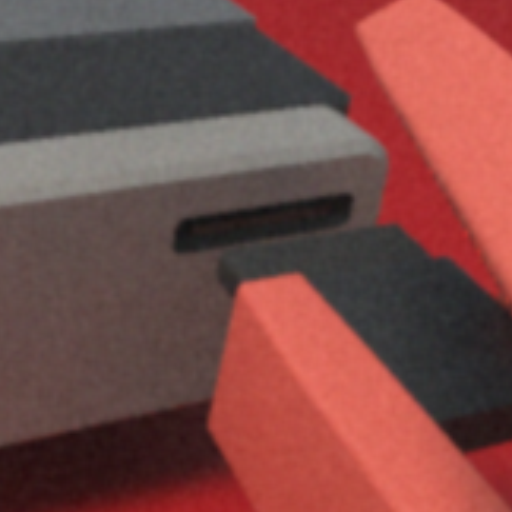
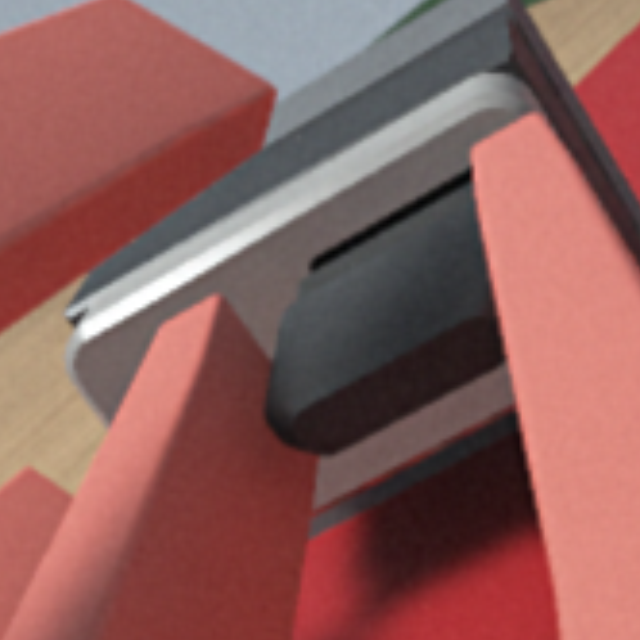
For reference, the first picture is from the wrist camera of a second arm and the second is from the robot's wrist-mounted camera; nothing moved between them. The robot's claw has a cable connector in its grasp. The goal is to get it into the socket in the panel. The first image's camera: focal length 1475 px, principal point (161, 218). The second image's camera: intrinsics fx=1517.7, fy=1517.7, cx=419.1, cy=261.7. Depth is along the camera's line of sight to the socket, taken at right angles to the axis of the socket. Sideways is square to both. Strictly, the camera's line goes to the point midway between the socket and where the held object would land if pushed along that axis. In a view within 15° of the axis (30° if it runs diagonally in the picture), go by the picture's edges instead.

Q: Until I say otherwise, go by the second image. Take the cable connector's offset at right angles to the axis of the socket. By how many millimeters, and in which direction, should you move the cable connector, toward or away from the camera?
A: 1.2 mm away from the camera

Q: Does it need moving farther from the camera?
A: Yes.

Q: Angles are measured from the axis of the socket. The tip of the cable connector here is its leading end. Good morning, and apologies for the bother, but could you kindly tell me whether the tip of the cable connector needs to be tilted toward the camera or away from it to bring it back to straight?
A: Away

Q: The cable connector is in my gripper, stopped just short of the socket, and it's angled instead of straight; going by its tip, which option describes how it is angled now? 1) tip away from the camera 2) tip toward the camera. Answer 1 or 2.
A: 2

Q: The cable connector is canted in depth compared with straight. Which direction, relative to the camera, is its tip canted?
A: Toward the camera

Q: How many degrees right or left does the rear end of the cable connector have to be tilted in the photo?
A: 2° left.

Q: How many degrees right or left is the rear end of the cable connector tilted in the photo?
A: 2° right.
